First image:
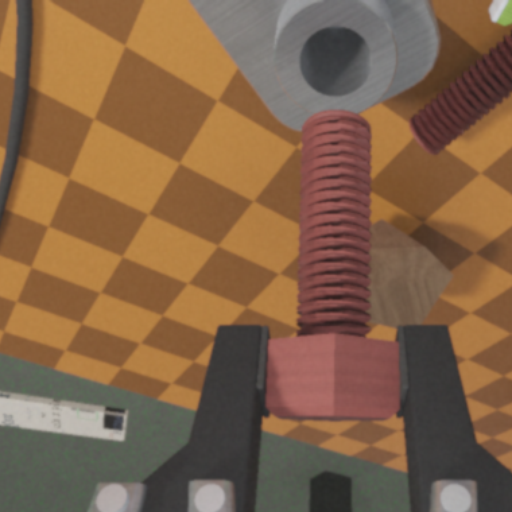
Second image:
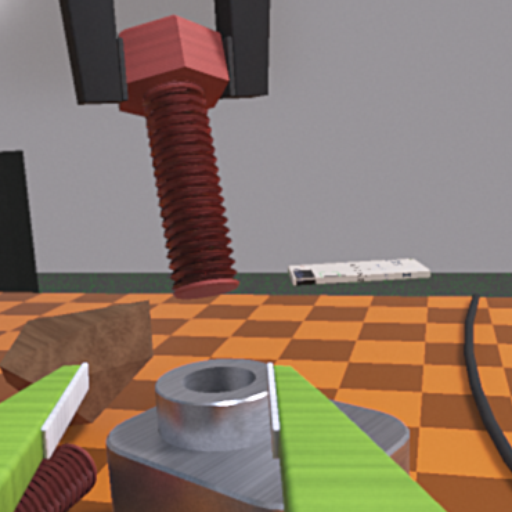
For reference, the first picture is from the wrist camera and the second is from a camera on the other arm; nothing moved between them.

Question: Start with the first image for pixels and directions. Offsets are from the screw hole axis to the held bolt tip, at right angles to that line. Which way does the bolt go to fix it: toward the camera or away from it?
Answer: Toward the camera, 4.3 mm.
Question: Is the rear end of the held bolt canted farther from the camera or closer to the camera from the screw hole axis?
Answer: farther
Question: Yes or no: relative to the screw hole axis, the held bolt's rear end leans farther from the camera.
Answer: yes
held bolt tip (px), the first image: (336, 128)
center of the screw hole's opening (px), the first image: (335, 63)
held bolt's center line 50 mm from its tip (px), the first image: (333, 349)
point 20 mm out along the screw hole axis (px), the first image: (336, 112)
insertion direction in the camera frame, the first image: [0.00, -0.81, 0.59]
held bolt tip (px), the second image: (206, 292)
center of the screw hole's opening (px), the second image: (218, 379)
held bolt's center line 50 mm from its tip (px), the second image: (173, 94)
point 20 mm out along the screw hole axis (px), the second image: (213, 294)
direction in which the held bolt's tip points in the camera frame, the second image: [0.18, 0.96, -0.20]
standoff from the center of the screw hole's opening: 19.8 mm
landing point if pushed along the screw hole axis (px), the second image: (212, 373)
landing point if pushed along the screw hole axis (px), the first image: (336, 80)
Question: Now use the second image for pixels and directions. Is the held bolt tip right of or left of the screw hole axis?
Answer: left
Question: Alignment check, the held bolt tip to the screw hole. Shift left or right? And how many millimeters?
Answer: right, 1.5 mm
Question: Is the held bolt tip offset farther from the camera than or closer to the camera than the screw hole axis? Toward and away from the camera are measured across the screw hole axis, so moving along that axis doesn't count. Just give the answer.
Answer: farther
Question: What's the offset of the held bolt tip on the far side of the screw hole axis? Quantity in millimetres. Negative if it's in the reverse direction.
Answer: 4.0
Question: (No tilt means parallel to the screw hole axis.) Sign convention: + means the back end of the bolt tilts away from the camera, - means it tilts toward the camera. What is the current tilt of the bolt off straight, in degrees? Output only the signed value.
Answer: +23
